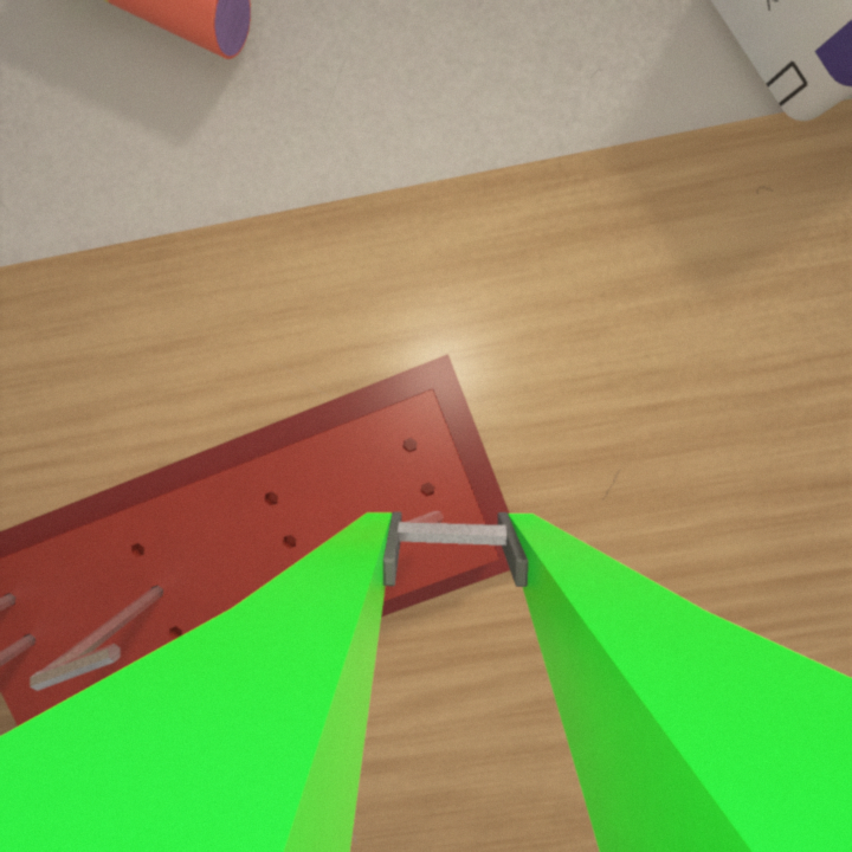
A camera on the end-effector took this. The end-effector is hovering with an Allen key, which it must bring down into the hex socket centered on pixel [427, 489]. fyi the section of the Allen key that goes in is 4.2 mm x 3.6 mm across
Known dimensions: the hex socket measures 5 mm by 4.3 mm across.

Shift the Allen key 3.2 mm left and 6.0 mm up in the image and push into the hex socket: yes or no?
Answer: No. Tilt the Allen key's tail end 5 degrees right and 13 degrees down in the image, pivoting on its tip. Roll it 22 degrees counterclockwise, as seen from its tail end. Then make that move, and slide it straight in.
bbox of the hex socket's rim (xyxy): [420, 482, 434, 496]
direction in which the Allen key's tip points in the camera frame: [0.12, 0.12, 0.98]
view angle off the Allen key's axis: 6 degrees
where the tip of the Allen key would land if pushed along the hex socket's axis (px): (437, 507)
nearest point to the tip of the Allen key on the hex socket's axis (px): (426, 497)
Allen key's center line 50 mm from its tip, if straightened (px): (434, 587)
